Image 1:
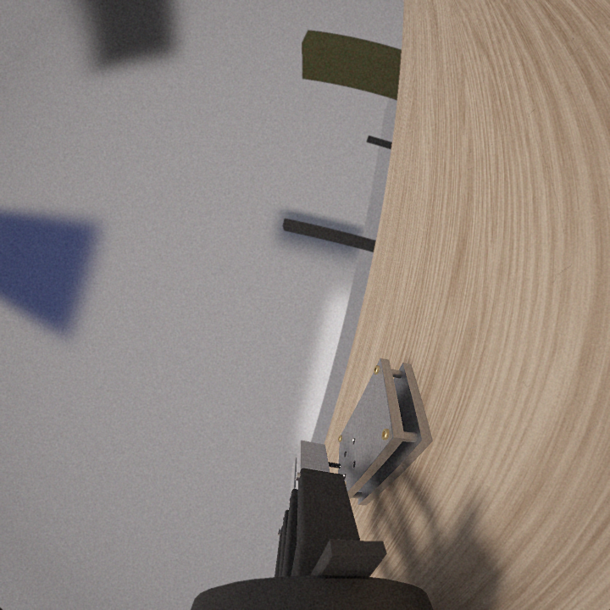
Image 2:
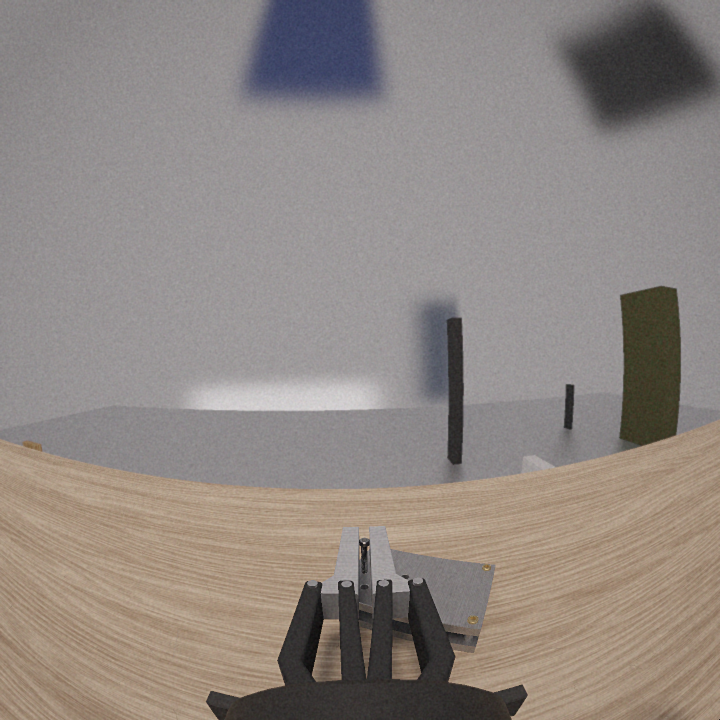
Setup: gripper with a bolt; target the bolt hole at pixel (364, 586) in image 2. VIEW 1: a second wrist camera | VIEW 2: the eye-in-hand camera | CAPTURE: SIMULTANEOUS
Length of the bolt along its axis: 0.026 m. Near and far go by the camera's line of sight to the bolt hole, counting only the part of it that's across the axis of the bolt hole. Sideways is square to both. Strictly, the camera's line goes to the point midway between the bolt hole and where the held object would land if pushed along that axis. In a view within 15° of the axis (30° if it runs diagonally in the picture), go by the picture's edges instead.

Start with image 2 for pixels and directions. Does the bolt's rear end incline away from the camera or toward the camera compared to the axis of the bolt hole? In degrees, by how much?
0.0°
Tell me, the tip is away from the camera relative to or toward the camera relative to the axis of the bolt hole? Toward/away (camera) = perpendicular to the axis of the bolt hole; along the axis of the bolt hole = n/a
Away
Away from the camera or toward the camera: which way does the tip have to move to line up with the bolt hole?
Toward
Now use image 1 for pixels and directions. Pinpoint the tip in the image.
(340, 466)
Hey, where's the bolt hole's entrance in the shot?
(344, 476)
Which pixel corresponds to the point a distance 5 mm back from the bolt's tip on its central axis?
(333, 465)
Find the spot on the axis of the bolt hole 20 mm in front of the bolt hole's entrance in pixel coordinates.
(315, 472)
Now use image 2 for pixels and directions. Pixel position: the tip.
(364, 572)
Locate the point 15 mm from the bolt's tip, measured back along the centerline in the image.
(364, 554)
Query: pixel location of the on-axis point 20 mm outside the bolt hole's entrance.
(364, 561)
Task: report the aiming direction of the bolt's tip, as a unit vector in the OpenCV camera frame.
[0.01, 1.00, 0.01]
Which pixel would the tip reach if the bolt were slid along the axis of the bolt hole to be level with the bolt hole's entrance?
(364, 574)
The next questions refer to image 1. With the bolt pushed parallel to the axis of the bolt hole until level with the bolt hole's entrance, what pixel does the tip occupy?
(342, 466)
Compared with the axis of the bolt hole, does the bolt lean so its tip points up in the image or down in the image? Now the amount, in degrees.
0.8° down
